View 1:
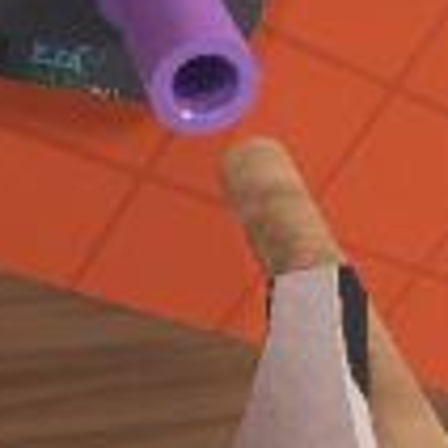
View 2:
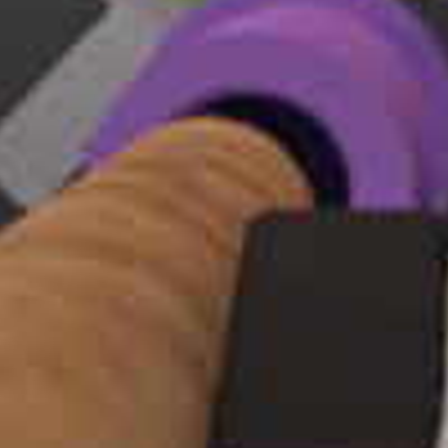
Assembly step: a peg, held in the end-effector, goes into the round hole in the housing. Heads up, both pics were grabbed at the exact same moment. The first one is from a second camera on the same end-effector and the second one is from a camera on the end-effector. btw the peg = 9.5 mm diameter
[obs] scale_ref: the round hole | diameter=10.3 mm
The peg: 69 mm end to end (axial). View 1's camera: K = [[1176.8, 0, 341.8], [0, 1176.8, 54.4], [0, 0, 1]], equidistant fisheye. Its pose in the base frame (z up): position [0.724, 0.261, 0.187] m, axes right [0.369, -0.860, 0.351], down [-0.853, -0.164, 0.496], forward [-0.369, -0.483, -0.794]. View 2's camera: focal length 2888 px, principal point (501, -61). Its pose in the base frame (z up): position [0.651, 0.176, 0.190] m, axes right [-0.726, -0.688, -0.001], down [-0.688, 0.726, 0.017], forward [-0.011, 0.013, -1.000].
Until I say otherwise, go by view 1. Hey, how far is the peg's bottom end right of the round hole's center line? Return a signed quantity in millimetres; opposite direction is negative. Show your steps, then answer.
Tip at (250, 163), round hole at (205, 86)
Gap along the axis ≈ 20.2 mm
Pushed straight in, it lands at (210, 84)
Its miss has a component of 5.4 px right
Scale that way ≈ 6.91 px/mm
Offset = 5.4 / 6.91 = 0.8 mm
So: +0.8
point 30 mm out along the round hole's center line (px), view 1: (267, 211)
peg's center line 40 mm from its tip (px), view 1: (361, 377)
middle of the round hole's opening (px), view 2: (247, 197)
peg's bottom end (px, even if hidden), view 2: (205, 229)
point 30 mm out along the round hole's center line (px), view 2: (179, 279)
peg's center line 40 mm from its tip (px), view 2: (60, 394)
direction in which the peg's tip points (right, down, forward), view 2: [0.00, -0.02, 1.00]
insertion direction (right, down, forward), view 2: [0.00, -0.02, 1.00]
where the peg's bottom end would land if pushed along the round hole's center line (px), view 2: (247, 181)
